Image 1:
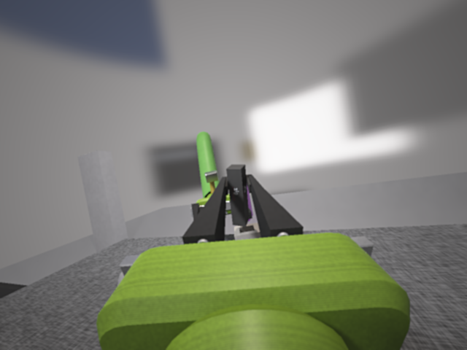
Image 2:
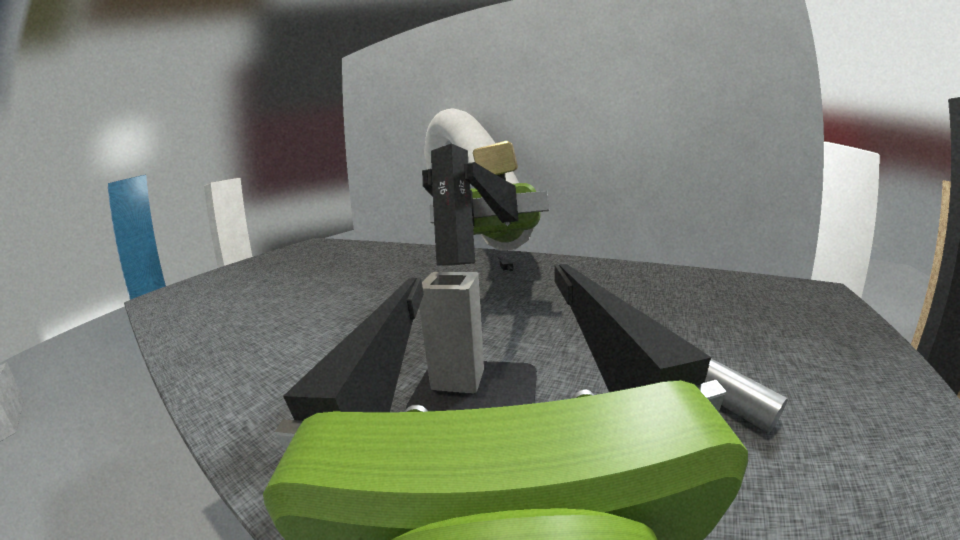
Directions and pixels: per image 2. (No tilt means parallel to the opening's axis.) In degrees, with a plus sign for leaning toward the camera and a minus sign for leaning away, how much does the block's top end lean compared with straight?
-18°
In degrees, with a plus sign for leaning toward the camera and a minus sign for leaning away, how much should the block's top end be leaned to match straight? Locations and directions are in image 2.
+18°
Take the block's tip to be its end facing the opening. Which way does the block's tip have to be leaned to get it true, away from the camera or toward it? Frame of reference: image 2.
Away
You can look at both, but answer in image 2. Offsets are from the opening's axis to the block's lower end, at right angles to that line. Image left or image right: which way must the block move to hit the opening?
Image left
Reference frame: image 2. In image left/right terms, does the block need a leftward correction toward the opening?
Yes
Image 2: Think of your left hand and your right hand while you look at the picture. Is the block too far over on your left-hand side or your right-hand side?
It's too far over on the right-hand side.
